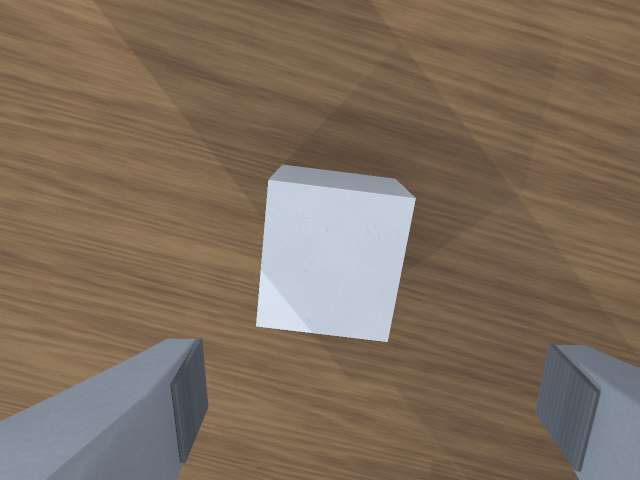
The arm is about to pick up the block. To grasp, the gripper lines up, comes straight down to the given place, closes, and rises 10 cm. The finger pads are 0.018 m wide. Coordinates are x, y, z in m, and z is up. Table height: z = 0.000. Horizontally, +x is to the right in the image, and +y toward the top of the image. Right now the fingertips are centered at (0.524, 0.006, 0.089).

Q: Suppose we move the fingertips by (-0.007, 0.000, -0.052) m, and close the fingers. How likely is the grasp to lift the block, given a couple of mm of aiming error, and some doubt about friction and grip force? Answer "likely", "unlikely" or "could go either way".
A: likely

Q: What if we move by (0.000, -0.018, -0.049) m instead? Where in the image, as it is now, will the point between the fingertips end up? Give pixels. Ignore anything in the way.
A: (355, 332)

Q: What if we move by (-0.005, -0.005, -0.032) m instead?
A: (342, 322)

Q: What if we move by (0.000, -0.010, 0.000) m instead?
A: (370, 414)

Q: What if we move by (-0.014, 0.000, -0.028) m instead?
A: (311, 313)

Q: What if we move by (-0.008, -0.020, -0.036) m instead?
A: (331, 359)
